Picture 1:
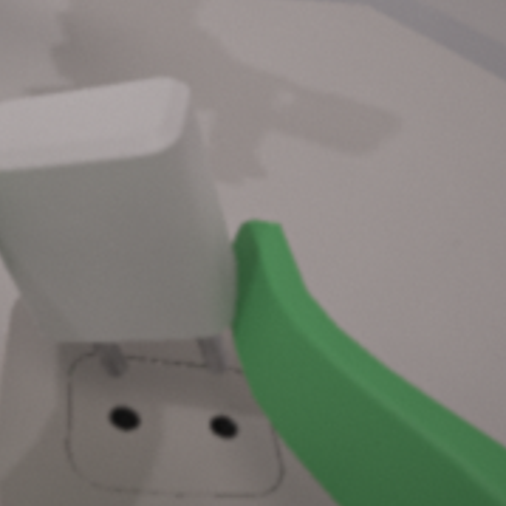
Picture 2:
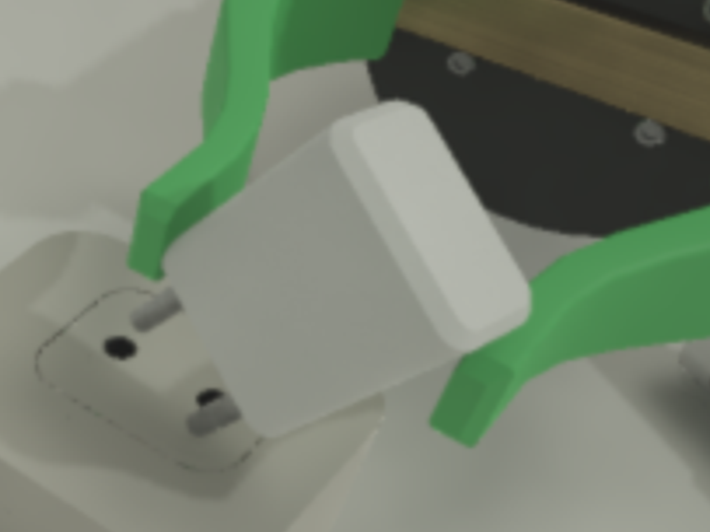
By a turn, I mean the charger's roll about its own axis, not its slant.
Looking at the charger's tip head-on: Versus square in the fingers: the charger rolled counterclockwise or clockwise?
Counterclockwise

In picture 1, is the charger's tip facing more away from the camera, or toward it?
Away
